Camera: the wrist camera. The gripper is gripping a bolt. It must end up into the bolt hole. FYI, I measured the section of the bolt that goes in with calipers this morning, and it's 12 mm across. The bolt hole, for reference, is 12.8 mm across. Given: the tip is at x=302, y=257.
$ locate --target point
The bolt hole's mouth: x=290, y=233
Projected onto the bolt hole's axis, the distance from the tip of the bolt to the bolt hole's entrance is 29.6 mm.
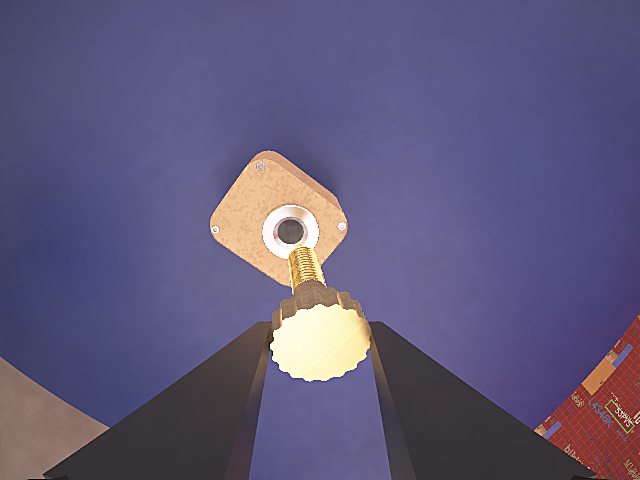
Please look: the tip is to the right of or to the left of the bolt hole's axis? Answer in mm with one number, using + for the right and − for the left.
5.0
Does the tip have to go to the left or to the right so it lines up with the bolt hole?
Left
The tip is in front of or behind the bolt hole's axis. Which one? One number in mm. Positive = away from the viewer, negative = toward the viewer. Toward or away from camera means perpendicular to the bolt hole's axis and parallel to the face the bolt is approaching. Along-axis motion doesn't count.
0.0
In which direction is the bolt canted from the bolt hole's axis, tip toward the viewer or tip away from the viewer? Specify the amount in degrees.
Toward, 4 degrees
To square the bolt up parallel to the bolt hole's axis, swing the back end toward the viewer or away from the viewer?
Toward
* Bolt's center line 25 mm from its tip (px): x=309, y=291
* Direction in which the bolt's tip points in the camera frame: [-0.14, -0.42, 0.90]
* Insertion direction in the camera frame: [-0.07, -0.35, 0.93]
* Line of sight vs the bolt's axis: 28 degrees
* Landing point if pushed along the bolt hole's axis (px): x=301, y=233
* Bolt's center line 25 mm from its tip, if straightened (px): x=304, y=287
